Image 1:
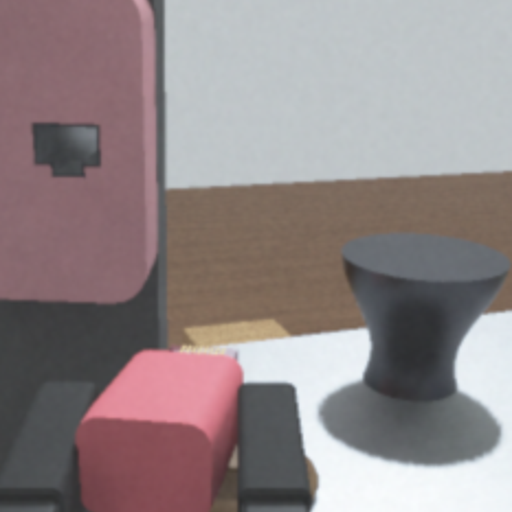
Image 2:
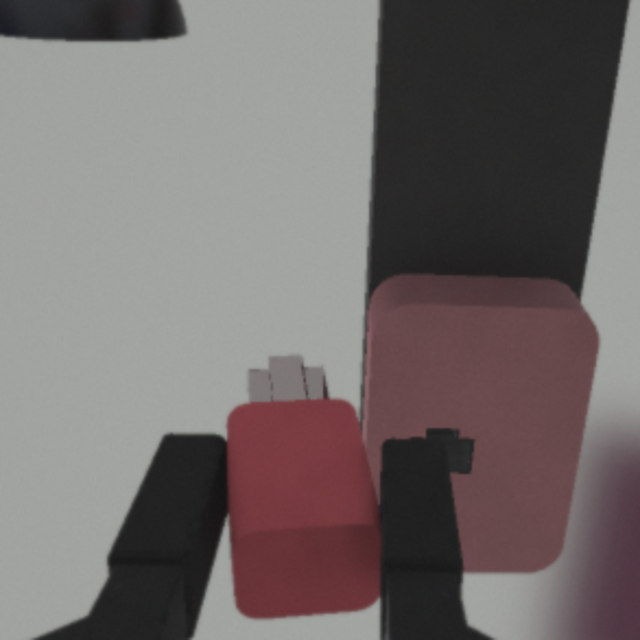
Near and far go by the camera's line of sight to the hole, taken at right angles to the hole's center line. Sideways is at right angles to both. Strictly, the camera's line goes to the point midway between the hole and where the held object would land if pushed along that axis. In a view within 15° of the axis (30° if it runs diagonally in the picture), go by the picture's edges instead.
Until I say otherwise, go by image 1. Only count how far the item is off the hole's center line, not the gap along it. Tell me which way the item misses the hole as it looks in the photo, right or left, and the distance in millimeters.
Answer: Right, 42 millimeters
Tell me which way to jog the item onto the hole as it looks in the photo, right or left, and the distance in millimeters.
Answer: Left, 42 millimeters
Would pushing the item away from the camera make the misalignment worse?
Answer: Yes
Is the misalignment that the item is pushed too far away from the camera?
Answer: Yes
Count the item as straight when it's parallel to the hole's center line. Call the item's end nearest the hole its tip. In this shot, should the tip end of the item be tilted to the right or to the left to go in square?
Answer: It should be tilted to the left.
